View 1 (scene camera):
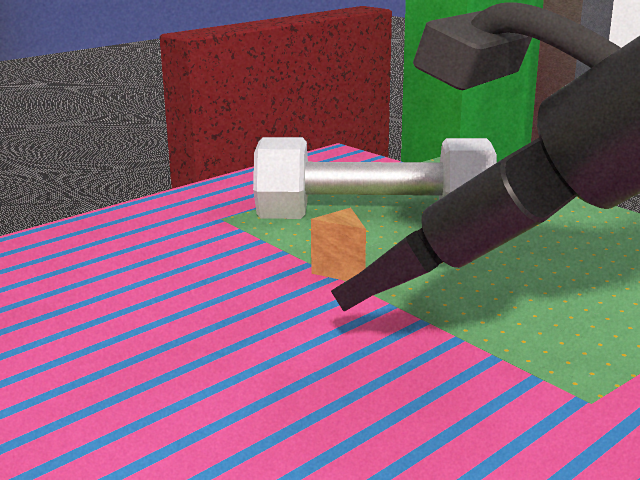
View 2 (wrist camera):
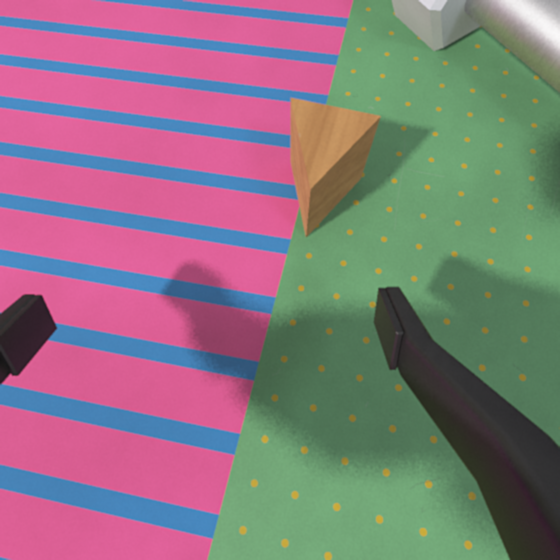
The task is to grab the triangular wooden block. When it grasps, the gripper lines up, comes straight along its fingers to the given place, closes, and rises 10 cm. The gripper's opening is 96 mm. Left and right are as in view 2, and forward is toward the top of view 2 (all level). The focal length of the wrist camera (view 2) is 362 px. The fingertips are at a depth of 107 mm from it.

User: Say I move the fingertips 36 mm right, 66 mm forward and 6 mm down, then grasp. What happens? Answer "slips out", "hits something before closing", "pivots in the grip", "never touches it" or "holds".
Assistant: holds

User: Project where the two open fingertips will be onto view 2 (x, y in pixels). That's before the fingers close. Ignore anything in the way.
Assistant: [192, 136] and [458, 128]

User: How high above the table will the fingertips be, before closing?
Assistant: 29 mm

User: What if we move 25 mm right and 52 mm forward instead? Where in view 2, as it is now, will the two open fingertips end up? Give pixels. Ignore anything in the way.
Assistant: [152, 162] and [438, 153]

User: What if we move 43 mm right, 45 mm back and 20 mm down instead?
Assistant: [200, 467] and [517, 464]

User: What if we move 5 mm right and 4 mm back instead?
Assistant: [64, 324] and [393, 318]
